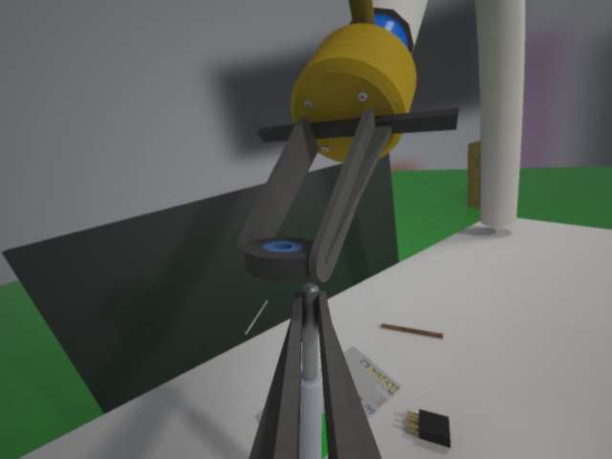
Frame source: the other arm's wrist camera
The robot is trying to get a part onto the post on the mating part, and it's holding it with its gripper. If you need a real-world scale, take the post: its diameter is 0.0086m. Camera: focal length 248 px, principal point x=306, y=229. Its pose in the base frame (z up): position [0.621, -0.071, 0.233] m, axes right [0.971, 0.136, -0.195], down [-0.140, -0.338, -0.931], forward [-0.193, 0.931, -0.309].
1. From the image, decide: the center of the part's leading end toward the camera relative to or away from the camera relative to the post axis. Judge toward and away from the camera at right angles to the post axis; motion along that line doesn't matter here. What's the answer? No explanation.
Toward
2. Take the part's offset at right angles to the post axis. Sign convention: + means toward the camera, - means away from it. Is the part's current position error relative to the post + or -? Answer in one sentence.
The error is +.
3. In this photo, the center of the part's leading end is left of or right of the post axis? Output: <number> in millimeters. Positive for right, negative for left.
-13
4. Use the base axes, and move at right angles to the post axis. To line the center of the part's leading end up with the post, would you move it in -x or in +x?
+x
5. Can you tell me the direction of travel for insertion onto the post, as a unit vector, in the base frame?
[-0.18, -0.13, -0.98]
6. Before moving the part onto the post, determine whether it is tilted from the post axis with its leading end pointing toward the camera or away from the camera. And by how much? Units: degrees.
Toward, 1°
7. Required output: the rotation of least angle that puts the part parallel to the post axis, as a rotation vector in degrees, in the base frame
[1, -1, 0]
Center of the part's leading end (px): x=282, y=265
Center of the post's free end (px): x=310, y=285
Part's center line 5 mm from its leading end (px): x=282, y=255
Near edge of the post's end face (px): x=310, y=288
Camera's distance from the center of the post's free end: 12.9 cm
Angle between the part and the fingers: 42°
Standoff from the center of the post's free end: 13 mm
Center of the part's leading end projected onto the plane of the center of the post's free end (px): x=283, y=290
